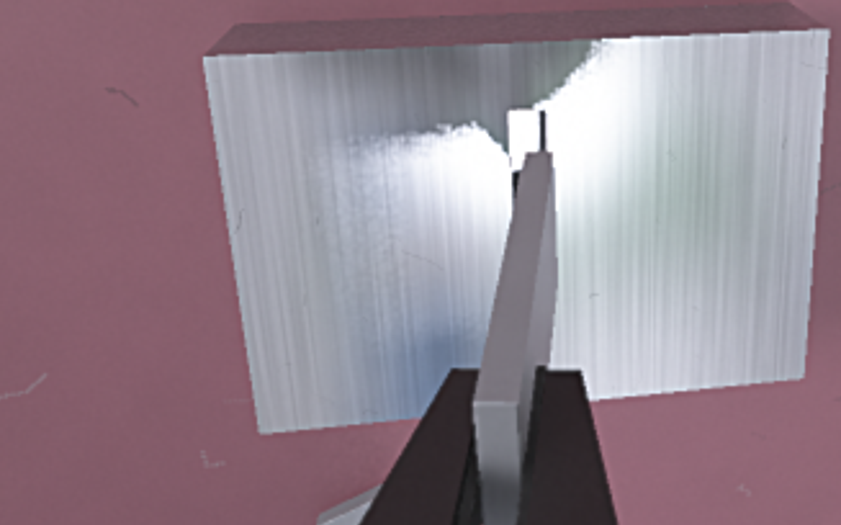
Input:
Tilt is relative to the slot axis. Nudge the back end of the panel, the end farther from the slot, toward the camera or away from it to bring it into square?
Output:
Toward the camera
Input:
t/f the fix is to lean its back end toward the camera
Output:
true
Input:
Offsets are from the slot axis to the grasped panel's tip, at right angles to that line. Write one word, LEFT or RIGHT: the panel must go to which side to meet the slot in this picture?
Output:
LEFT
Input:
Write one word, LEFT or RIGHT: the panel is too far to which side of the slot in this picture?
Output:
RIGHT
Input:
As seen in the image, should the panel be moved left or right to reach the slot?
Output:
Left
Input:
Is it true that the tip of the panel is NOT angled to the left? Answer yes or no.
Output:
yes
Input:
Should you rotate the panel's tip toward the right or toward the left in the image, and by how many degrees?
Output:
Toward the left, 10°
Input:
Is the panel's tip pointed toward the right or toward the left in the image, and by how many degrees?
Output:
Toward the right, 10°
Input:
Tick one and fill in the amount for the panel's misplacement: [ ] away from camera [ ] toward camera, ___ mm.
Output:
Toward camera, 5.0 mm
